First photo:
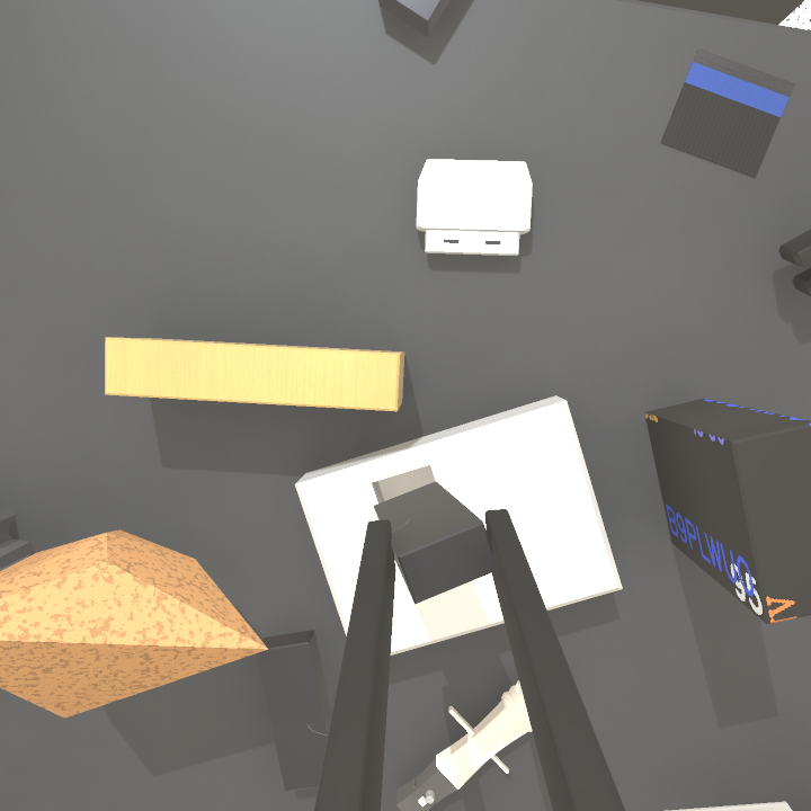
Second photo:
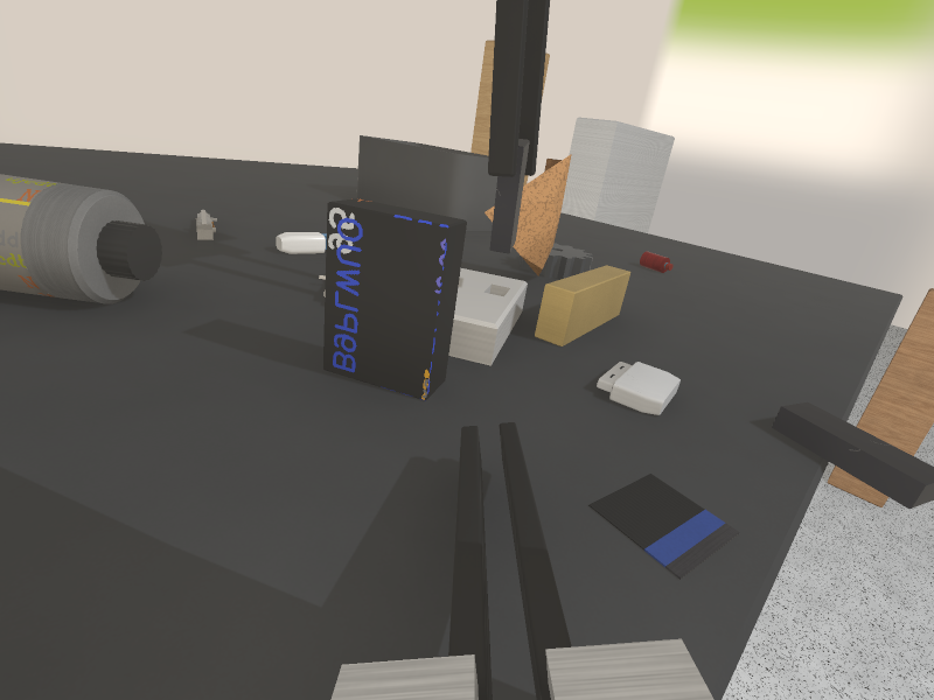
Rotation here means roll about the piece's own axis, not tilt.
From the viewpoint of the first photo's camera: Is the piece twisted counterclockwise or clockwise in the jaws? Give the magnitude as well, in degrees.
counterclockwise, 15°
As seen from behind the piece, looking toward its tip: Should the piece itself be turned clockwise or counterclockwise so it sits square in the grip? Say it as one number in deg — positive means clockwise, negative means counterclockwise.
15
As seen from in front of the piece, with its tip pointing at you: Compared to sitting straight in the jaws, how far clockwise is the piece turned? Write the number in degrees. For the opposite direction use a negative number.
15
